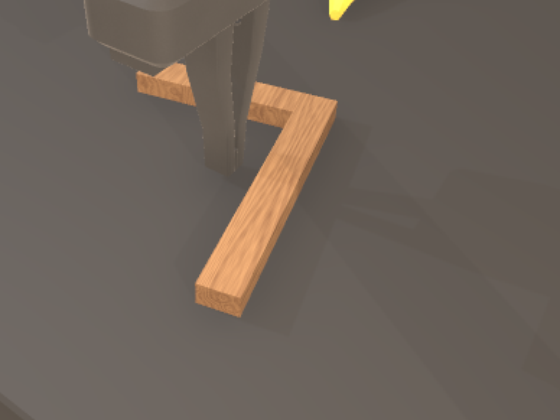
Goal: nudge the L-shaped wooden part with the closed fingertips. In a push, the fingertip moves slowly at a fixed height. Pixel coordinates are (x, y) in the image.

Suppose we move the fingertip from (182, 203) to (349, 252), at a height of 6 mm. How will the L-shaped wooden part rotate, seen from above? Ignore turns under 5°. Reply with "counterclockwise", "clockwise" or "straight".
counterclockwise

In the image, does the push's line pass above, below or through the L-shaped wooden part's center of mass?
Below it

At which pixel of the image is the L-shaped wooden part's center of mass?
(251, 146)
